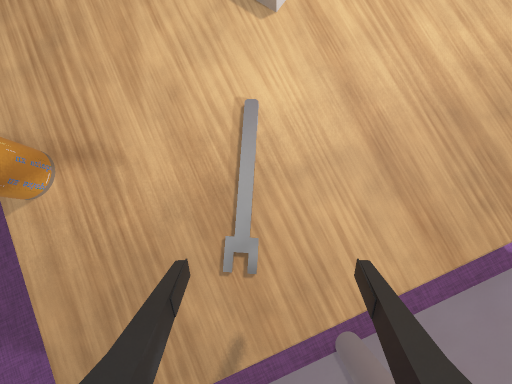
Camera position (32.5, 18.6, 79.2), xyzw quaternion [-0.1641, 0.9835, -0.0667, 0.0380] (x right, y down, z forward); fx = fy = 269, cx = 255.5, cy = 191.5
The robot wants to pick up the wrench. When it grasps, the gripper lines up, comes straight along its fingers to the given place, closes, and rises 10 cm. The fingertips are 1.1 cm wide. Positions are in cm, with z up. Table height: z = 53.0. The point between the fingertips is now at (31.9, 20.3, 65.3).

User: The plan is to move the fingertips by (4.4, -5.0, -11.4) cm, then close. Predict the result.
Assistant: It's held firmly, and lifts cleanly.

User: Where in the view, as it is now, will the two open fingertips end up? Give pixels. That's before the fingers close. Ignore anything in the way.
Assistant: (200, 185) and (287, 184)

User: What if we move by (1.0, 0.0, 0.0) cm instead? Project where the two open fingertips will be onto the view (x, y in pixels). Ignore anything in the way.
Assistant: (170, 260) and (335, 260)

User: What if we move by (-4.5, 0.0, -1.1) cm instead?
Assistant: (273, 293) and (434, 294)

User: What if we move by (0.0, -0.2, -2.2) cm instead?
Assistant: (201, 258) and (344, 258)

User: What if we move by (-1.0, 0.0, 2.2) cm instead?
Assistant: (195, 282) and (395, 282)
